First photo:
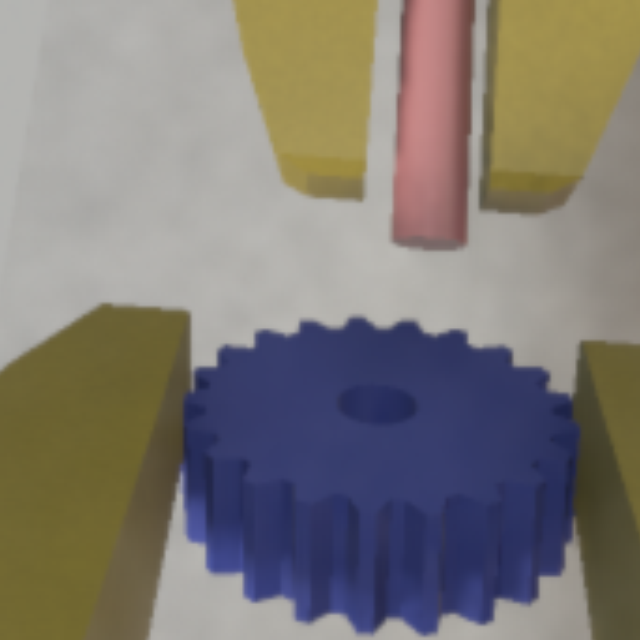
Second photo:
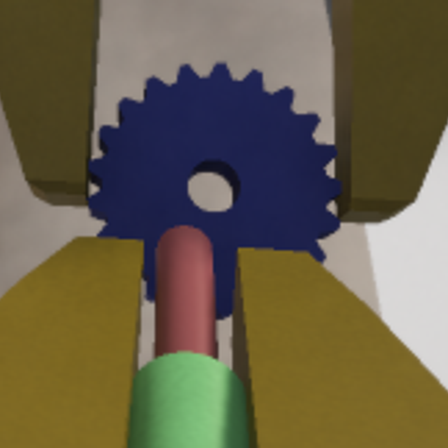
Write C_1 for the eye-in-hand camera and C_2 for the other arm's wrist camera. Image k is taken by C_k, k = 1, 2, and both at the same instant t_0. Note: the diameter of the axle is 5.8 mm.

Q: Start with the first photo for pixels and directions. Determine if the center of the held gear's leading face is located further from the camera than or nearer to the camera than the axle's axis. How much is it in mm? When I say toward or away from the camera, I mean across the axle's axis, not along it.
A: 1.8 mm nearer
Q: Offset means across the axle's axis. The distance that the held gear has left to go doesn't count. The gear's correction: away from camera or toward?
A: Away from the camera.
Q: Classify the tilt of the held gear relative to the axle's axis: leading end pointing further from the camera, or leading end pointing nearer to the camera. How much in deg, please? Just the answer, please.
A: 34° nearer
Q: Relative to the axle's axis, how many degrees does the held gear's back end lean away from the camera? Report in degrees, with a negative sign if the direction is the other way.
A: +34
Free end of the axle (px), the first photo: (428, 243)
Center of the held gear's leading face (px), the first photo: (376, 404)
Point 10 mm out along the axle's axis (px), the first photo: (423, 374)
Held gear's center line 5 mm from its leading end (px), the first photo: (375, 463)
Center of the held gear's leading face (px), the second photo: (214, 185)
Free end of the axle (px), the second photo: (184, 250)
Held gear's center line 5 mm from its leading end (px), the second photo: (210, 191)
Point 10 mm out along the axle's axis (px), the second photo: (183, 207)
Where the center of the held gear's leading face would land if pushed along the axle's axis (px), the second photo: (217, 237)
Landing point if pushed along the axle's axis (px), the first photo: (384, 236)
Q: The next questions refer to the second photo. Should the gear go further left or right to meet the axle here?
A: left
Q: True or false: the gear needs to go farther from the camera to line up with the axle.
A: True
